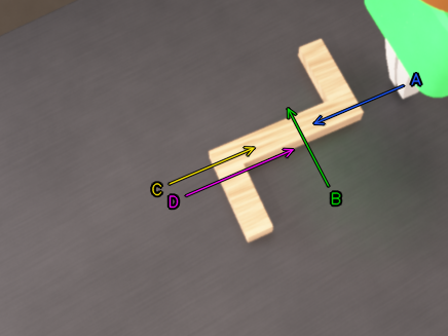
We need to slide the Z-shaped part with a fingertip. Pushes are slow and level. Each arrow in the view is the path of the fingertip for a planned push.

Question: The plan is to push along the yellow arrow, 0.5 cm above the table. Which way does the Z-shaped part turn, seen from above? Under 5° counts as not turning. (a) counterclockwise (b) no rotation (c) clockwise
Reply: b

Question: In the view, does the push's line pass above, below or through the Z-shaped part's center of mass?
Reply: Through it

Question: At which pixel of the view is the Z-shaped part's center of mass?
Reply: (286, 135)

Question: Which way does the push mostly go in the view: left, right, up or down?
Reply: right

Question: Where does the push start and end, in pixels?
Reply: From (169, 183) to (253, 148)
